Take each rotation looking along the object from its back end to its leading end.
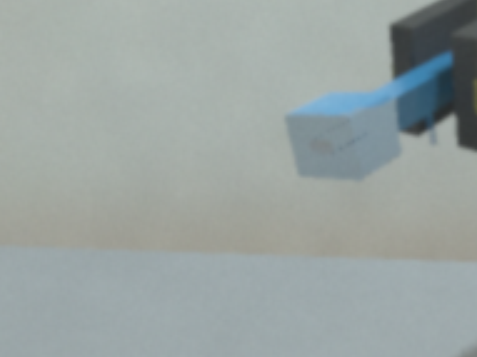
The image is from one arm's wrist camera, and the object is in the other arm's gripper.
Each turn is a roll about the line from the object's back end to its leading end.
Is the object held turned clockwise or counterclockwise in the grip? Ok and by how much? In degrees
10 degrees clockwise
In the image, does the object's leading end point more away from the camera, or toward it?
toward
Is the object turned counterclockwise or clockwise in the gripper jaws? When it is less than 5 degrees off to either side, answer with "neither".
clockwise
